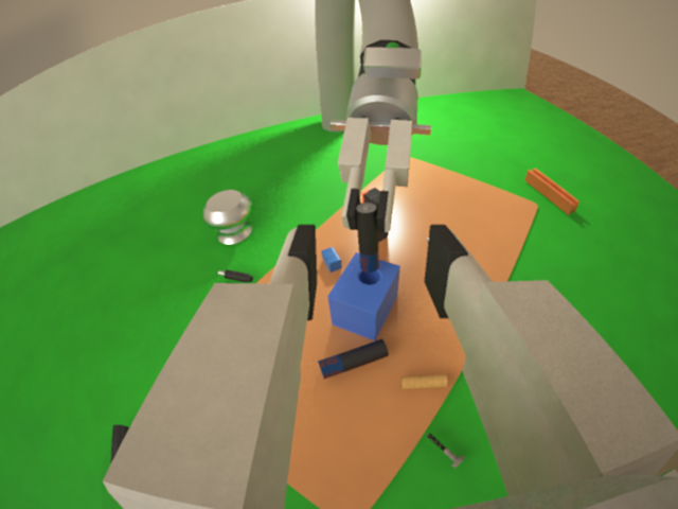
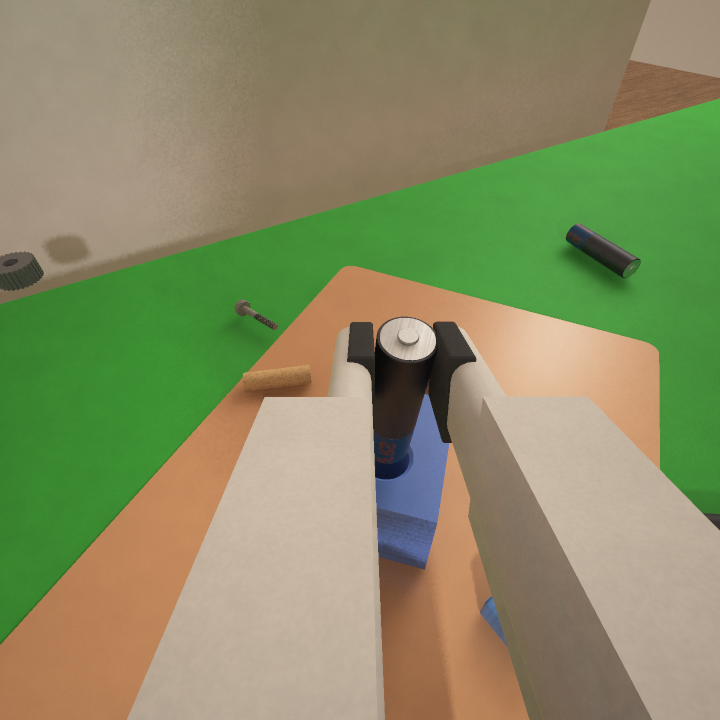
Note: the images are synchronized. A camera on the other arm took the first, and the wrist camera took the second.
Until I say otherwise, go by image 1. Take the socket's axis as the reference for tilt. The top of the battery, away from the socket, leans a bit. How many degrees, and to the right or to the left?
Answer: 2.1° to the left

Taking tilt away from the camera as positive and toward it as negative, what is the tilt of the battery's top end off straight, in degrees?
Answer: +6.9°

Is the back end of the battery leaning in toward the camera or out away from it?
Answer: away

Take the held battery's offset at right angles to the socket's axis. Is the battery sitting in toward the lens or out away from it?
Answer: out

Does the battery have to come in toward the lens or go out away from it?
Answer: in

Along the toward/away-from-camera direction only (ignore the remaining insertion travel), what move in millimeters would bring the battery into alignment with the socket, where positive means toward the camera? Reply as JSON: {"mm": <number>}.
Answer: {"mm": 1.3}
